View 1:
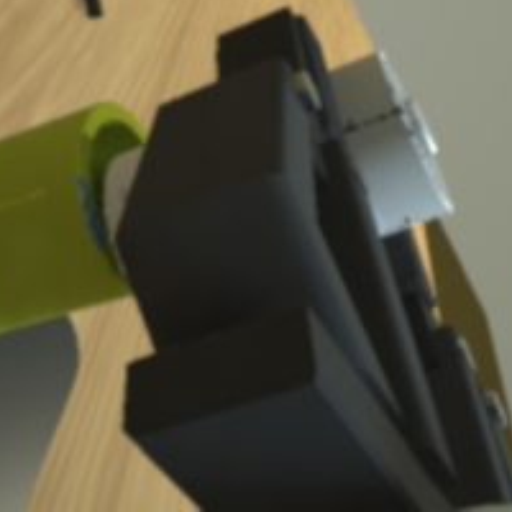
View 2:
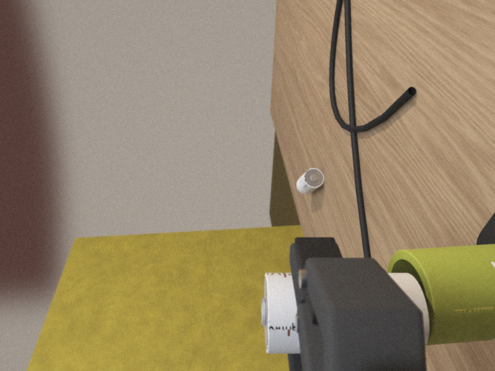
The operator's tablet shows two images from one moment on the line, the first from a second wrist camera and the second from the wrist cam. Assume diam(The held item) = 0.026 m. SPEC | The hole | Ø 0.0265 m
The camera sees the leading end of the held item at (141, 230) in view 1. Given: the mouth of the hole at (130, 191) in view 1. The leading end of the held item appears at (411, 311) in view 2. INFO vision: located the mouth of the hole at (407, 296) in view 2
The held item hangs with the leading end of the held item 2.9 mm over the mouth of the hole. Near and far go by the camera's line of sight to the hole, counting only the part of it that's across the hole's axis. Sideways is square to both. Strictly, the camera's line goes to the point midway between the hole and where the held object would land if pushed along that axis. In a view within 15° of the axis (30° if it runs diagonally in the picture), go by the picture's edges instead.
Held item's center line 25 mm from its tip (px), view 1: (273, 180)
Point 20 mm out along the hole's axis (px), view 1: (227, 159)
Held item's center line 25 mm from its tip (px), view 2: (338, 311)
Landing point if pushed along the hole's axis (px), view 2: (419, 311)
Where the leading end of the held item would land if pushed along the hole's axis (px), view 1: (127, 234)
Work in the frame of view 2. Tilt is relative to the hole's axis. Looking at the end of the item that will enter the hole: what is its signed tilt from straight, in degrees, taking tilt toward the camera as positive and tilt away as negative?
3°
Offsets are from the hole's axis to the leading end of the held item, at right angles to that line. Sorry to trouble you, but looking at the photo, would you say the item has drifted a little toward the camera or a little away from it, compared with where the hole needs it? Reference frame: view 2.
toward
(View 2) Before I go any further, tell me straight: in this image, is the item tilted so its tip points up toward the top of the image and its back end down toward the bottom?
No
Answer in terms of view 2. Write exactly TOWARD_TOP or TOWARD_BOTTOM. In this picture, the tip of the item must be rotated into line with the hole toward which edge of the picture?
TOWARD_TOP
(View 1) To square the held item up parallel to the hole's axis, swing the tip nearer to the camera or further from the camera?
Further
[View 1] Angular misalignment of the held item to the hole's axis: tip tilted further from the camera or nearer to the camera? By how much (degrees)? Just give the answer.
Nearer, 4°
